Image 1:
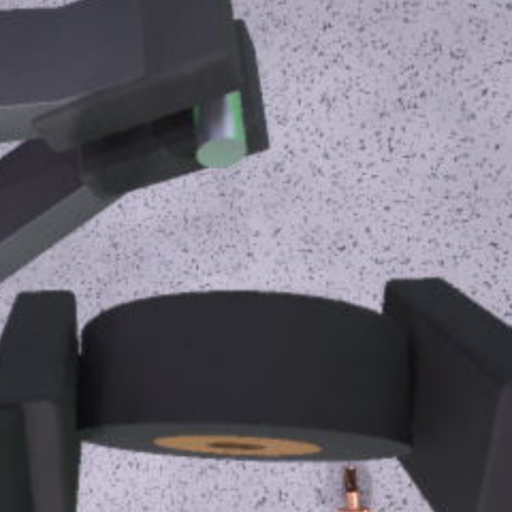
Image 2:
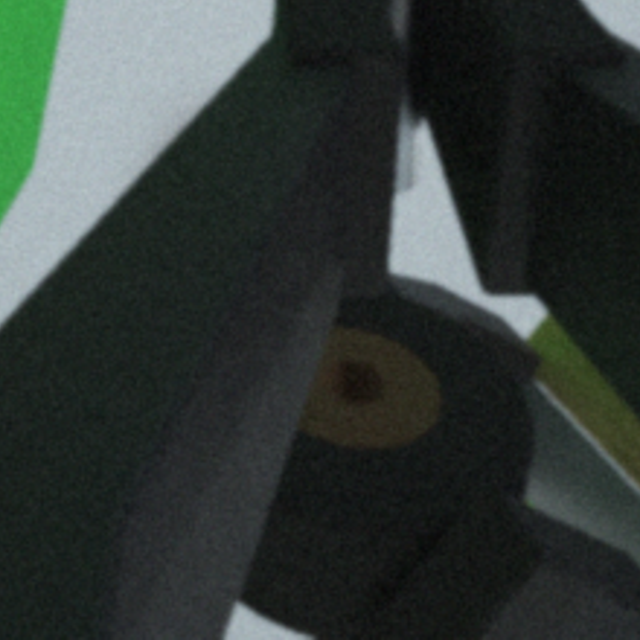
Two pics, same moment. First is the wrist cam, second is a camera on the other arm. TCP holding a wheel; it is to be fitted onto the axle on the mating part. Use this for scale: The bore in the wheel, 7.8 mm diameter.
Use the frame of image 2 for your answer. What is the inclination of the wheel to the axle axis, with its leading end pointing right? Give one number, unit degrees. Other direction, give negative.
3
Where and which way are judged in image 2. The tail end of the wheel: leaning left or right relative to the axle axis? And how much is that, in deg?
left, 3°
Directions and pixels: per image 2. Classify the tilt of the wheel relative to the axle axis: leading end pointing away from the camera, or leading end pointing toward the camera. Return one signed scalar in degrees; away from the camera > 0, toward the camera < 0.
9
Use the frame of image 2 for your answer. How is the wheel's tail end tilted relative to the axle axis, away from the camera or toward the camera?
toward
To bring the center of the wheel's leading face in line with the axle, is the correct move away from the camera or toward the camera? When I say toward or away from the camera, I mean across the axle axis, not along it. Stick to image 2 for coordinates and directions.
away
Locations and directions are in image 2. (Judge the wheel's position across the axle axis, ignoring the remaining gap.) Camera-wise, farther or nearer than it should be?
Nearer
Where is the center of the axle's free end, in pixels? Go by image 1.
(221, 153)
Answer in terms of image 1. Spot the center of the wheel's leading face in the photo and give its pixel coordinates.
(237, 338)
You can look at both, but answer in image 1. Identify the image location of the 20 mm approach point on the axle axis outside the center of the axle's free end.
(234, 272)
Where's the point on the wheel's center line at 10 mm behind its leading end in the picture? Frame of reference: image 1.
(236, 411)
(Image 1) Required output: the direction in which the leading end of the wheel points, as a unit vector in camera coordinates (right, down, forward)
[0.06, -0.96, 0.27]
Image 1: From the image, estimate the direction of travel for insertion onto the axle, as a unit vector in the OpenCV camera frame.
[-0.03, -0.92, 0.39]
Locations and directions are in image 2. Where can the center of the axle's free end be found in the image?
(384, 174)
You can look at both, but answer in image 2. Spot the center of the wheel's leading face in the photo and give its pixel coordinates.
(352, 382)
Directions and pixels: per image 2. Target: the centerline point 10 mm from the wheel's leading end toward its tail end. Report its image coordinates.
(343, 451)
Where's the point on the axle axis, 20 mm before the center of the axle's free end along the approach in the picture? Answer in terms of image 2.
(374, 318)
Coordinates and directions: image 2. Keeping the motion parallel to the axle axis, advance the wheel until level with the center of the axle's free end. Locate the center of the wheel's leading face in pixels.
(364, 180)
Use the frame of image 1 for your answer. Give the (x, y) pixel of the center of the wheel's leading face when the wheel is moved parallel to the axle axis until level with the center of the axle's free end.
(219, 163)
